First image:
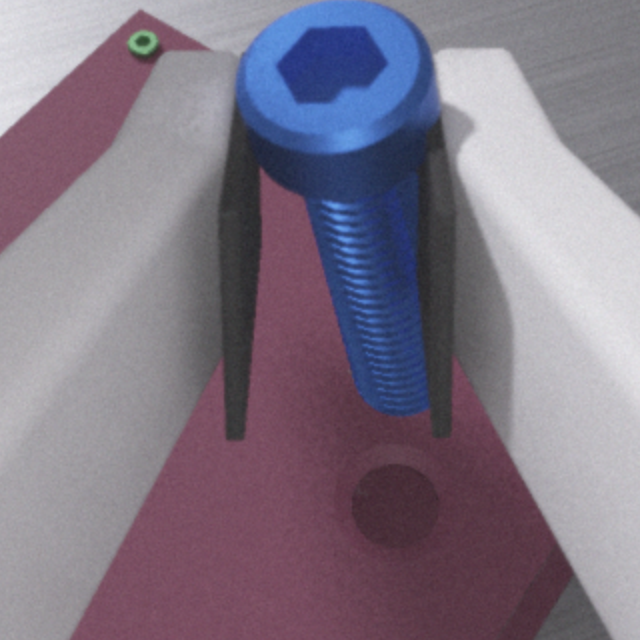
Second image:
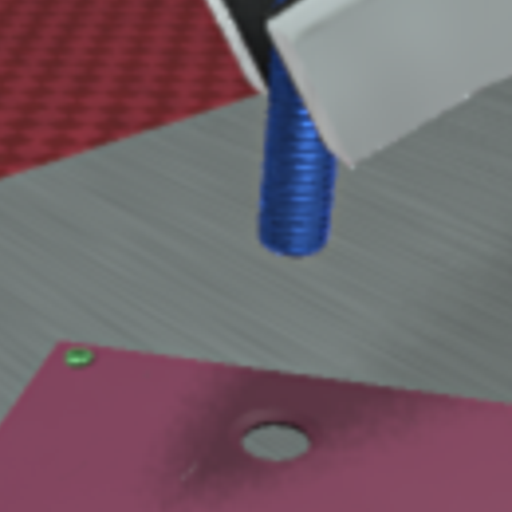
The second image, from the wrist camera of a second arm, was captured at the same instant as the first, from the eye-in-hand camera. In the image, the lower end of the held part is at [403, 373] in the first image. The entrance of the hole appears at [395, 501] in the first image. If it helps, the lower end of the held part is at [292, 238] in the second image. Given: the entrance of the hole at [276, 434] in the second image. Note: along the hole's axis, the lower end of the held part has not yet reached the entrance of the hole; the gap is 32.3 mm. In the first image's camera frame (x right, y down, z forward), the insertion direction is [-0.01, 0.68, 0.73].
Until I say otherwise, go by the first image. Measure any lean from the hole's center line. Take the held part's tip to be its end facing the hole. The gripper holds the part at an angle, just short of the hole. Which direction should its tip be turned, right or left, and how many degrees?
Left, 8 degrees
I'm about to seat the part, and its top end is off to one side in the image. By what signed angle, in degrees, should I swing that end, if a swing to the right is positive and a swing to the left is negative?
8°
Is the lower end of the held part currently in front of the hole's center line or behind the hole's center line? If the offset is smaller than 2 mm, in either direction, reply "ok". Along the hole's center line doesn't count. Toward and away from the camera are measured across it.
ok
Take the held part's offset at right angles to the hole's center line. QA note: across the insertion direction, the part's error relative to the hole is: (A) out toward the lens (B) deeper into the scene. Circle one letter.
A
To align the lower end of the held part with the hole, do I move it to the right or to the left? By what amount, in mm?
0 mm
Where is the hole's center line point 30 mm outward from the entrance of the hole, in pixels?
[402, 371]
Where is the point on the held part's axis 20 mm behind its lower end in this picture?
[377, 262]
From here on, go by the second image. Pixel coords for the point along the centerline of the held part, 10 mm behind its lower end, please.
[298, 175]
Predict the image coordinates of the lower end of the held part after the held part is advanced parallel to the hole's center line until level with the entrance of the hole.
[285, 432]
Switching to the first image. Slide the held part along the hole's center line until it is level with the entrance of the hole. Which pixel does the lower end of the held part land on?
[395, 514]
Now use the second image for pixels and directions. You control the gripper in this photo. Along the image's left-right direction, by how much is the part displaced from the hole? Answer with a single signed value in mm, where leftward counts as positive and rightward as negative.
-1 mm
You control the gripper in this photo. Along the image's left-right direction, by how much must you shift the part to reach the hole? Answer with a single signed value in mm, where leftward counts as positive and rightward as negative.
+1 mm
